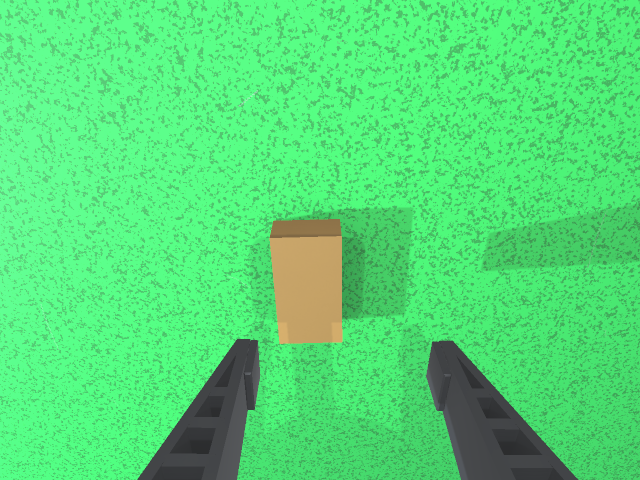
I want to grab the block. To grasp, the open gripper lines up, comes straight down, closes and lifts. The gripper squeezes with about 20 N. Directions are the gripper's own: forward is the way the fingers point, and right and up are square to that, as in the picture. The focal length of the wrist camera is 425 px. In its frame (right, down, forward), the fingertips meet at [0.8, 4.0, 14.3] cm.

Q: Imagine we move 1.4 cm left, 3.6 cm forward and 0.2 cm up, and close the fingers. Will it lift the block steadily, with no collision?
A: Yes

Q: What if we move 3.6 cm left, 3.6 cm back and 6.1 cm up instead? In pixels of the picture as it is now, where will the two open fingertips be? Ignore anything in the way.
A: [32, 252] and [328, 254]

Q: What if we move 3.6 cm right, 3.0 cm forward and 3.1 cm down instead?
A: [354, 362] and [484, 363]

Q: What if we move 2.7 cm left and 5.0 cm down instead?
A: [195, 454] and [341, 455]

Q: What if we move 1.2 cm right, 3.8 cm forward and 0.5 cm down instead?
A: [298, 302] and [433, 303]

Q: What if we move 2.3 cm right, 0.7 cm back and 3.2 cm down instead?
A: [325, 440] and [484, 440]

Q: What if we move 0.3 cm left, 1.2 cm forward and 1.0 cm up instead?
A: [252, 311] and [415, 312]
